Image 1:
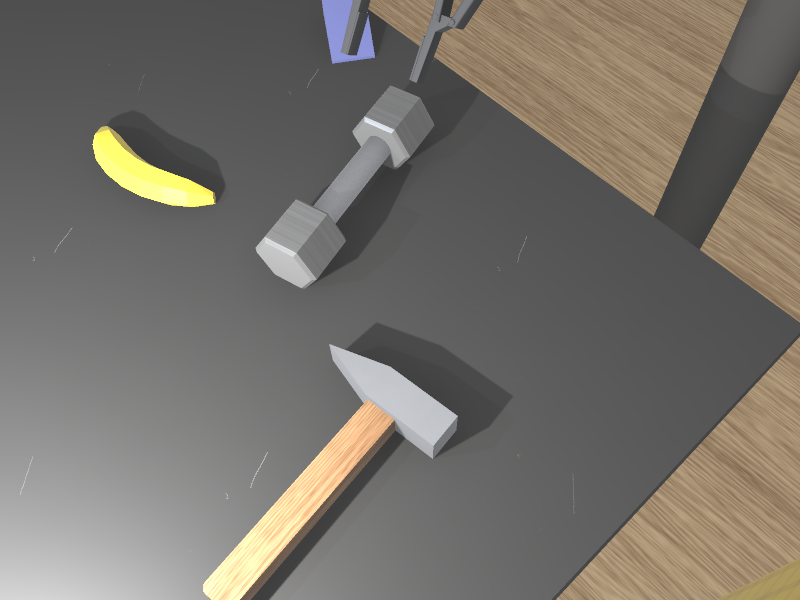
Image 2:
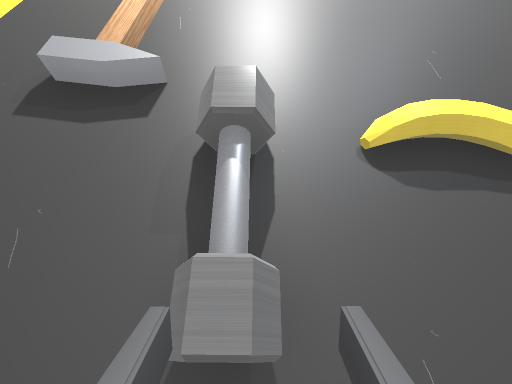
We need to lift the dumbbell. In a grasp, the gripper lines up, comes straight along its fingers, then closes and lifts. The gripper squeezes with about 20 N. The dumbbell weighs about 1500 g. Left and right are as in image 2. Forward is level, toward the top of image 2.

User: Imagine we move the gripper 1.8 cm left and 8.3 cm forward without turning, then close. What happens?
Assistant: The fingers miss it, and close on air.

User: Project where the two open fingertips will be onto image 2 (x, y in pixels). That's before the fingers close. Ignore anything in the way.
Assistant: (160, 148) and (281, 148)

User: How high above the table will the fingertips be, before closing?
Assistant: 8.2 cm

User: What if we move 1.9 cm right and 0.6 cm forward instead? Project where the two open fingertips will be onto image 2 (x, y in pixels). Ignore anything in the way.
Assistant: (222, 309) and (385, 309)

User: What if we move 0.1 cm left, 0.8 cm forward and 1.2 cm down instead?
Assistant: (179, 309) and (327, 308)

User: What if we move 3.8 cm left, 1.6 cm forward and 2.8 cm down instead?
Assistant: (112, 295) and (240, 294)

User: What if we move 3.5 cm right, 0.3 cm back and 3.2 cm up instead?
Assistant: (269, 332) and (500, 332)

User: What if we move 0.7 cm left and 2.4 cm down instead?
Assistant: (169, 332) and (310, 331)

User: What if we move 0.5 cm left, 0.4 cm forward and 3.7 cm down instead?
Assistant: (181, 325) and (308, 325)

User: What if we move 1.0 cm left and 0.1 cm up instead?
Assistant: (144, 328) and (313, 327)
